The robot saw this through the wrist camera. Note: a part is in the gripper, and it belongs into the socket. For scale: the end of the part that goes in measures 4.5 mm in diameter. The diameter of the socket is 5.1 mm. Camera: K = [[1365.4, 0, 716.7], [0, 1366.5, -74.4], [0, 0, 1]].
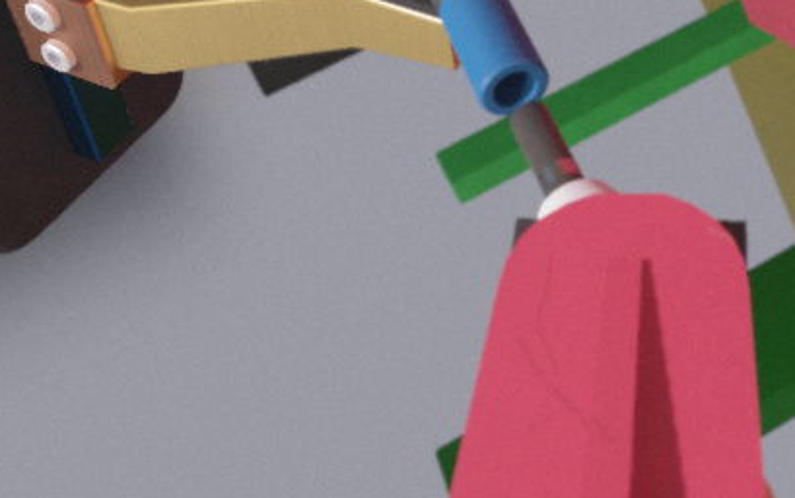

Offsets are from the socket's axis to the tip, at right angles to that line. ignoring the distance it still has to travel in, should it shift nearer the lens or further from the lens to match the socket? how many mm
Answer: nearer the lens, 2.2 mm
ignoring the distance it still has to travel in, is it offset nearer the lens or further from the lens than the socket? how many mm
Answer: further from the lens, 2.2 mm
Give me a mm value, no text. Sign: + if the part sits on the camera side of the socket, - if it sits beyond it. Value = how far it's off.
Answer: -2.2
